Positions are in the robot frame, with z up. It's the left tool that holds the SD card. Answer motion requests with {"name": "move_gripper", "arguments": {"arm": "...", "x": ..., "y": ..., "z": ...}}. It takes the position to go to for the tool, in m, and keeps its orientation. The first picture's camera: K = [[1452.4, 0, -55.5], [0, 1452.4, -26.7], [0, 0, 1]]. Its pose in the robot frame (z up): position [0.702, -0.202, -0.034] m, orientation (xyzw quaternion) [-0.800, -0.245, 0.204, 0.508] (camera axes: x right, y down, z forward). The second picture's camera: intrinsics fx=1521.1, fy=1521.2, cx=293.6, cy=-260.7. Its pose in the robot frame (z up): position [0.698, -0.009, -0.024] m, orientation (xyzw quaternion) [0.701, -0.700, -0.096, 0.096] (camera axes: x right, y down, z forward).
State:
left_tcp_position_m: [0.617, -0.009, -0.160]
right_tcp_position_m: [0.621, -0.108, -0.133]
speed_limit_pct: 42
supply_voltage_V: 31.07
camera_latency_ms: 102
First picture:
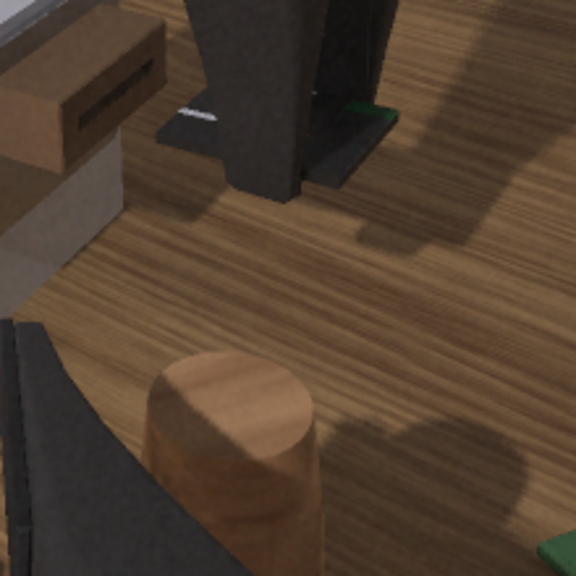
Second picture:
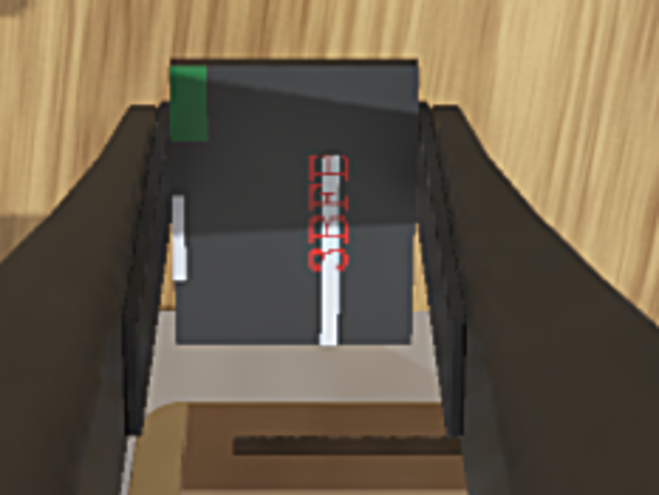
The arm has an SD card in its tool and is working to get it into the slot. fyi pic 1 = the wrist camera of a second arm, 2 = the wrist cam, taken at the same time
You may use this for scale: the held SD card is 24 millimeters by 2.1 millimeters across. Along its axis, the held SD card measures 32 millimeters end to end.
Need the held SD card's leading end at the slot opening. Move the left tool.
{"name": "move_gripper", "arguments": {"arm": "left", "x": 0.606, "y": -0.015, "z": -0.157}}
